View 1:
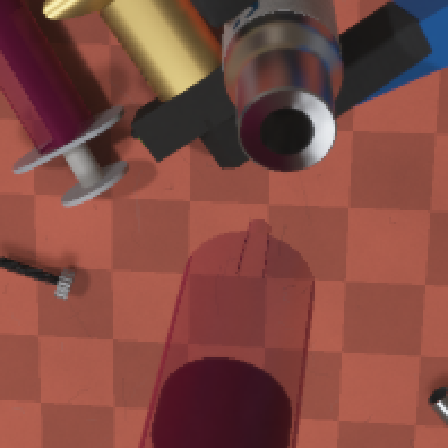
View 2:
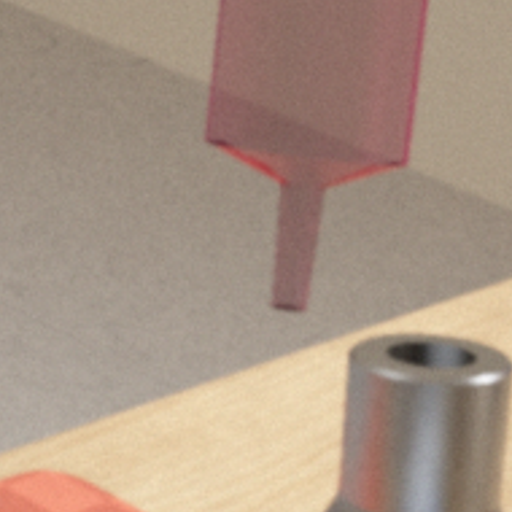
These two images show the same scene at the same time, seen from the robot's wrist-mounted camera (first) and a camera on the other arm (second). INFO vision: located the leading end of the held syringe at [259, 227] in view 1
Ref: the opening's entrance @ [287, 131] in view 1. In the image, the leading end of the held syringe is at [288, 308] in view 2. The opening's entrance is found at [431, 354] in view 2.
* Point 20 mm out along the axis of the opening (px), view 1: [292, 209]
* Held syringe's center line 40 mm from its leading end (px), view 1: [224, 411]
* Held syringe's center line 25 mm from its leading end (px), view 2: [320, 32]
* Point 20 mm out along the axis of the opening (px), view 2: [451, 120]
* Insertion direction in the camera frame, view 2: [-0.08, 0.97, 0.23]
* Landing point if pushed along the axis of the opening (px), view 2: [288, 312]
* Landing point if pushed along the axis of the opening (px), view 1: [259, 226]
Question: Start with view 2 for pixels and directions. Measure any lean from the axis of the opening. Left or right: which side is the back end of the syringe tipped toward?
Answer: Right
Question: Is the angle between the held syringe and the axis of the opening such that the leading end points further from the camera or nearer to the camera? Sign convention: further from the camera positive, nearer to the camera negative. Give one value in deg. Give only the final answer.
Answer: -7
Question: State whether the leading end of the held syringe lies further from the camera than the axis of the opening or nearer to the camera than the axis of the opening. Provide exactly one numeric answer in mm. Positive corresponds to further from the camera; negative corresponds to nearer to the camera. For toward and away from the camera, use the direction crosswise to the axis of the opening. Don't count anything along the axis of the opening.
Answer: 10.6
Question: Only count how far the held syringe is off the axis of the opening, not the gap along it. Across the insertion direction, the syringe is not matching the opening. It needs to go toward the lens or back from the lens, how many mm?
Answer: Toward the lens, 10.6 mm.
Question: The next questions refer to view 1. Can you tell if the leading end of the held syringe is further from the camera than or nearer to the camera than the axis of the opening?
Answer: Further
